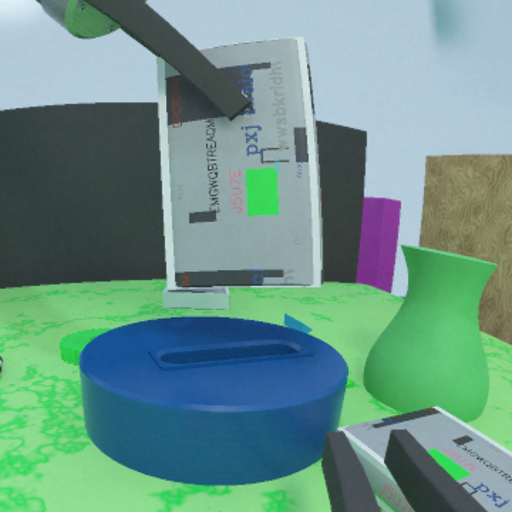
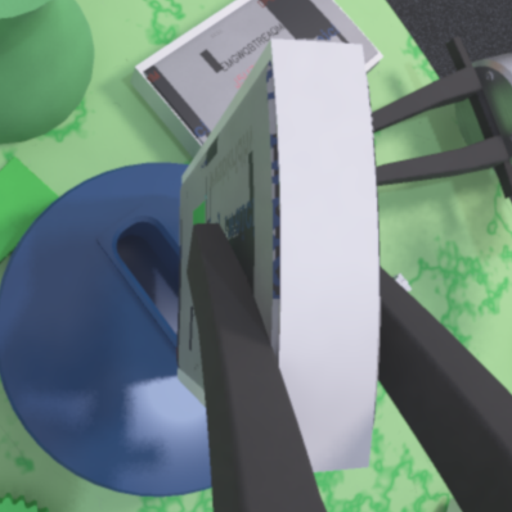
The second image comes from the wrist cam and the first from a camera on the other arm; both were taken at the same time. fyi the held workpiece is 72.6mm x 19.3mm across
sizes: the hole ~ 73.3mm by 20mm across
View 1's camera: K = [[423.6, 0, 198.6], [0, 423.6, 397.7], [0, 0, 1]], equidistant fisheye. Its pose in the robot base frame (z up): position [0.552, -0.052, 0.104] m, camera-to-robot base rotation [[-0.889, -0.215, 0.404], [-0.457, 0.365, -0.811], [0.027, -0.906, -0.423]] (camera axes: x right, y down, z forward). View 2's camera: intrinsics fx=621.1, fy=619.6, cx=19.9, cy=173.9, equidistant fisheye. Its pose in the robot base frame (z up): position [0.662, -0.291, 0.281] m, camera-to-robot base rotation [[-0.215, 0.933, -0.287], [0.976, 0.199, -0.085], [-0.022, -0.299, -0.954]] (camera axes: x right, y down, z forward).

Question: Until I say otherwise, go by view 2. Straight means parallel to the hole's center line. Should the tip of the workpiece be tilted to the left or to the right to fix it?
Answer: The tip should be tilted to the left.

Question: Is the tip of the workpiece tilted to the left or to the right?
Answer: The tip is tilted to the right.

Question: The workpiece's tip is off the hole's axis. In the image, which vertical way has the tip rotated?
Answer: Up

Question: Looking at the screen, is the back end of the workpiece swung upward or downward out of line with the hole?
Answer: downward

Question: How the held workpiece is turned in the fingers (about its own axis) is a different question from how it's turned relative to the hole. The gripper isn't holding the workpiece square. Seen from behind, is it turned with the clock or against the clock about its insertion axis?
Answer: It's turned with the clock.

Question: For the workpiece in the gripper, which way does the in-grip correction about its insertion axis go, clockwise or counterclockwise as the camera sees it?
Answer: counterclockwise

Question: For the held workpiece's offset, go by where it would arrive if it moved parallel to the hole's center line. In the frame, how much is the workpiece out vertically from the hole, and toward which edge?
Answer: 4.7 mm, toward the top edge

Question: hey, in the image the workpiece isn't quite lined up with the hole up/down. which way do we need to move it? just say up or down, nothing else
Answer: down

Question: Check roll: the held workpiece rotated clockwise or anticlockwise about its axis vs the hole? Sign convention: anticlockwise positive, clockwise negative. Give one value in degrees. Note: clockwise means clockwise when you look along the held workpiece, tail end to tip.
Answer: -38

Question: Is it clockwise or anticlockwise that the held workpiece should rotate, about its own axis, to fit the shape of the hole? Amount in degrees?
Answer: 38° anticlockwise
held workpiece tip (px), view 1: [246, 286]
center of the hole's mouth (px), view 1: [232, 350]
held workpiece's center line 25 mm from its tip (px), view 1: [244, 233]
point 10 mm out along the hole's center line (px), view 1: [234, 331]
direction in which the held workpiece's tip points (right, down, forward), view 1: [0.05, 0.95, 0.31]
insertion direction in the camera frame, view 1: [-0.03, 0.91, 0.42]
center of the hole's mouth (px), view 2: [182, 299]
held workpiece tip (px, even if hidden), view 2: [205, 275]
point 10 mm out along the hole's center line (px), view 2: [188, 296]
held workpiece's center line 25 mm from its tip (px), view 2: [219, 272]
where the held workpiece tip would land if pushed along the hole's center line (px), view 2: [183, 287]
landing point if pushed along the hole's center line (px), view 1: [242, 351]

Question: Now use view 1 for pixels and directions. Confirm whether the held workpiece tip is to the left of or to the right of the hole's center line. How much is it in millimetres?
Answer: 4.6 mm right

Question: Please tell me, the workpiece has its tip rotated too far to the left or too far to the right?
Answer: Too far to the right.

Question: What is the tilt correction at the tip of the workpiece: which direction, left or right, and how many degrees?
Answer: Left, 5°
